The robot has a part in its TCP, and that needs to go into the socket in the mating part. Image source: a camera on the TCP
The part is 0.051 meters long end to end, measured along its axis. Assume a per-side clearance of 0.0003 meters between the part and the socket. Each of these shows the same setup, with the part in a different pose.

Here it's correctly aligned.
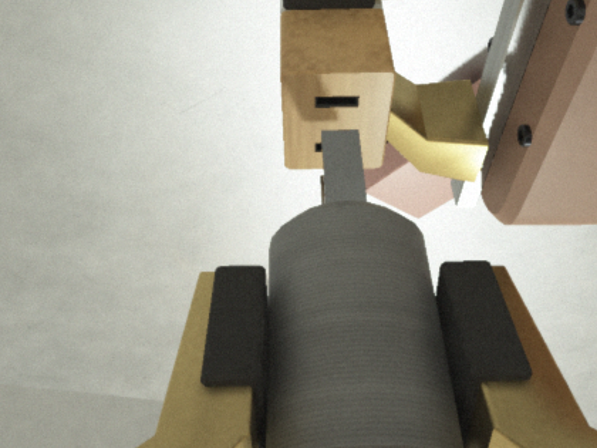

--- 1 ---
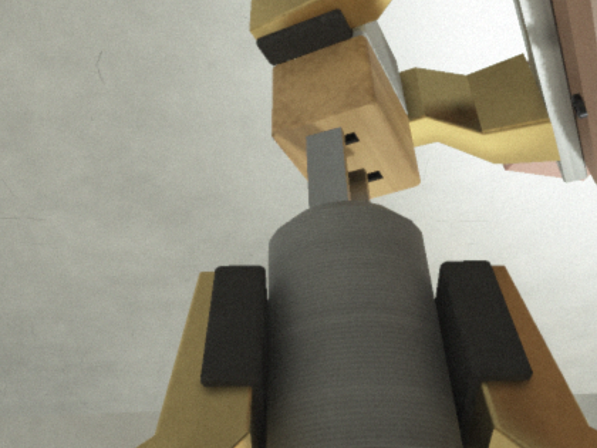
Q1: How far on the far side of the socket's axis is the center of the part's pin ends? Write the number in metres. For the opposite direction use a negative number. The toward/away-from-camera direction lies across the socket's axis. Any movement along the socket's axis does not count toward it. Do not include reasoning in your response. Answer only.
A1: -0.0056

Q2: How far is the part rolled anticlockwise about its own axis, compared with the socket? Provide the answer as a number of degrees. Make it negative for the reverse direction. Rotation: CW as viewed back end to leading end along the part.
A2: -3
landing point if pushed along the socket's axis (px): (336,144)
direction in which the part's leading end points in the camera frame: [-0.02, -0.73, 0.69]

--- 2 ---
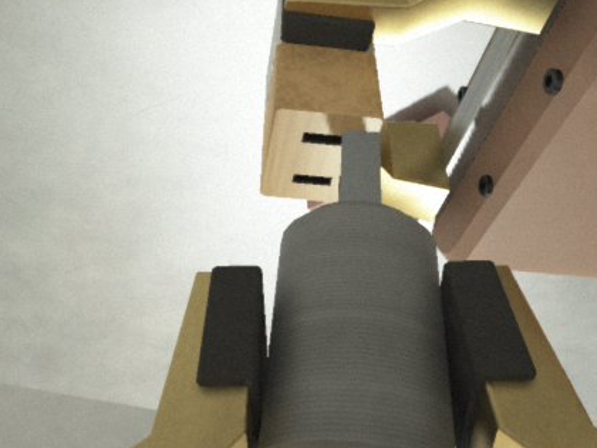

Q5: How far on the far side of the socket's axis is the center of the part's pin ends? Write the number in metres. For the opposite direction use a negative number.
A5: -0.0060

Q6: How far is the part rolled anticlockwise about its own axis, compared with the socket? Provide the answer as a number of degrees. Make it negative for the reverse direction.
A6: 9
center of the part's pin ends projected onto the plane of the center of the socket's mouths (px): (356,138)
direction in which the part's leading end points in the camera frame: [0.09, -0.71, 0.70]

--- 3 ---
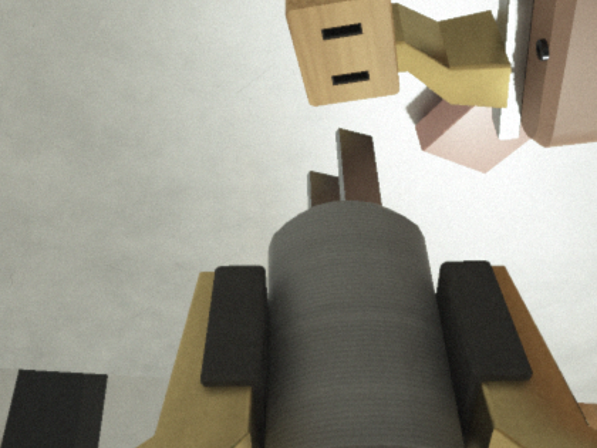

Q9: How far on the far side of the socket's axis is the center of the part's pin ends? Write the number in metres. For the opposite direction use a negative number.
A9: 0.0030

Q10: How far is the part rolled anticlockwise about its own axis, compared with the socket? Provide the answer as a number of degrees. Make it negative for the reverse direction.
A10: -33
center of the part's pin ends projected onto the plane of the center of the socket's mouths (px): (331,68)
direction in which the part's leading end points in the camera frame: [-0.01, -0.72, 0.69]

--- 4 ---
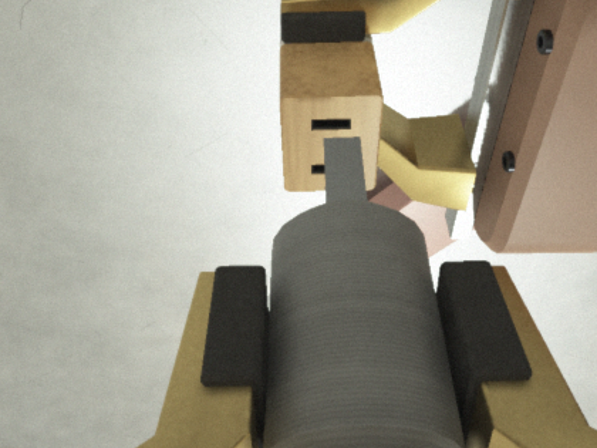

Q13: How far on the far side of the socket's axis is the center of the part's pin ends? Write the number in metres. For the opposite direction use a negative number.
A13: -0.0066

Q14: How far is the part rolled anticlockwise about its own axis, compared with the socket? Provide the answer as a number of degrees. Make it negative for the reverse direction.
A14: 2
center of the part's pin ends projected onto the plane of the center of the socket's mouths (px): (337,122)
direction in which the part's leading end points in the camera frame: [0.01, -0.65, 0.76]

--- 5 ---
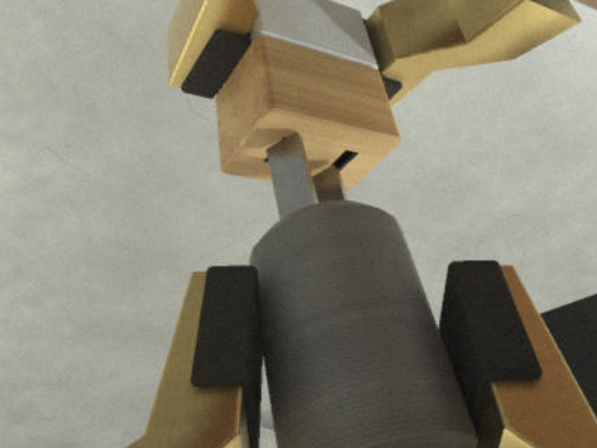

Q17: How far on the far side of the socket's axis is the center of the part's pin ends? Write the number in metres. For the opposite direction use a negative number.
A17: -0.0014

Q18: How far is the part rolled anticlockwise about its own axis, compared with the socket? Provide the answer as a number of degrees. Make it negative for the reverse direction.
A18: -28
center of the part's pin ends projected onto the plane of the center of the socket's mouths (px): (302,154)
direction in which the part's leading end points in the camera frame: [-0.18, -0.70, 0.69]

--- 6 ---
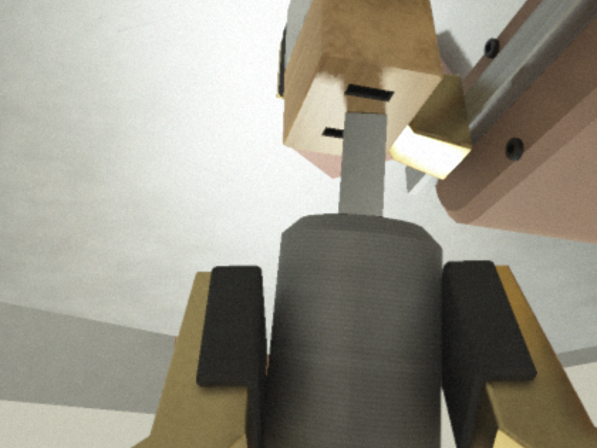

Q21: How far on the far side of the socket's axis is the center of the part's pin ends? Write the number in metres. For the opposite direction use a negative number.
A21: -0.0026

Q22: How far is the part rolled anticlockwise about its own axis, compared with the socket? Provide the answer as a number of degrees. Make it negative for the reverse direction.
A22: 21
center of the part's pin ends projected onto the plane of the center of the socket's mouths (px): (365,105)
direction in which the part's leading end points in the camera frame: [0.10, -0.93, 0.35]

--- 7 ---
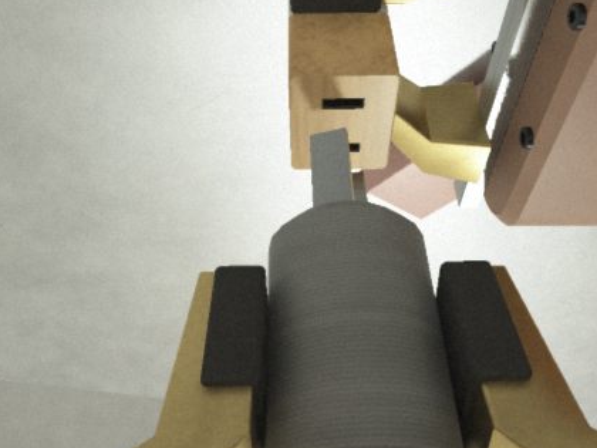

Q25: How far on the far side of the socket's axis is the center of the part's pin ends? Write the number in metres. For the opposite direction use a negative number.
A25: -0.0022

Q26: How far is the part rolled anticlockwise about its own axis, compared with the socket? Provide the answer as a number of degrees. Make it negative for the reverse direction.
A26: 17
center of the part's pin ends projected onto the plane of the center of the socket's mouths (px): (335,119)
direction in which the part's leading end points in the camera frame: [-0.01, -0.72, 0.69]
